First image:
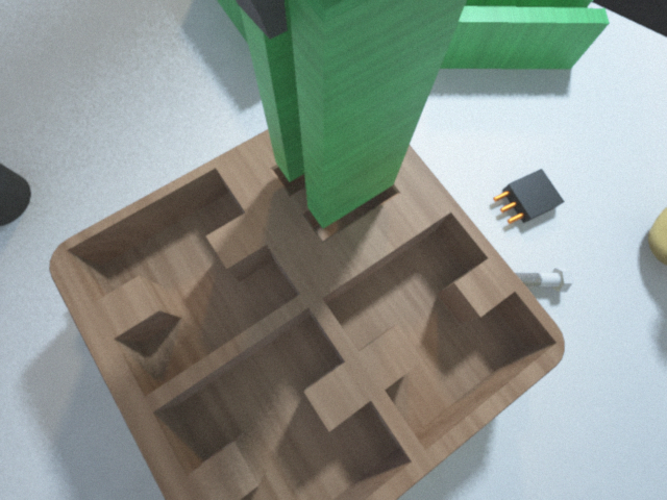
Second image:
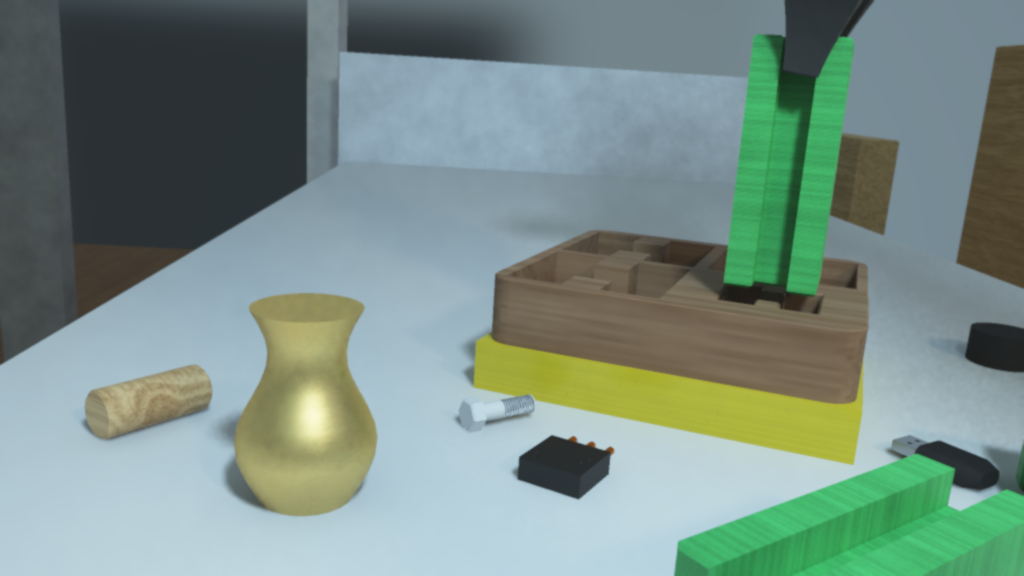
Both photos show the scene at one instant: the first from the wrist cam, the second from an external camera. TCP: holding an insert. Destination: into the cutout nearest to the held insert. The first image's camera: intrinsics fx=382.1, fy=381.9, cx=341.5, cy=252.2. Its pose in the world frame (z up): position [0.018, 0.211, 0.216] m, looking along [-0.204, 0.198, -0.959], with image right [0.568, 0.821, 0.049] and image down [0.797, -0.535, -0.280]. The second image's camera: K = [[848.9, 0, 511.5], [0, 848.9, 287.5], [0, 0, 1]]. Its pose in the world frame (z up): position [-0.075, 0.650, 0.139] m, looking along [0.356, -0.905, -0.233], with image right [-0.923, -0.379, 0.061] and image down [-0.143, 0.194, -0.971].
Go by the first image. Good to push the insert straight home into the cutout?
Yes. It's lined up and straight, so push it straight in.
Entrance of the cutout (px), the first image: (335, 180)
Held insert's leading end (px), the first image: (334, 174)
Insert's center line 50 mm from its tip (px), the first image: (339, 101)
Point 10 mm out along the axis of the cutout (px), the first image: (335, 170)
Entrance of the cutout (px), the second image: (770, 296)
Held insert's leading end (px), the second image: (772, 282)
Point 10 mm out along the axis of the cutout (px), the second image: (773, 274)
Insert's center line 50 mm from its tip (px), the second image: (788, 171)
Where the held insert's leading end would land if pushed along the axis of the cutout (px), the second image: (771, 296)
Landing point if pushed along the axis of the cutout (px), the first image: (334, 180)
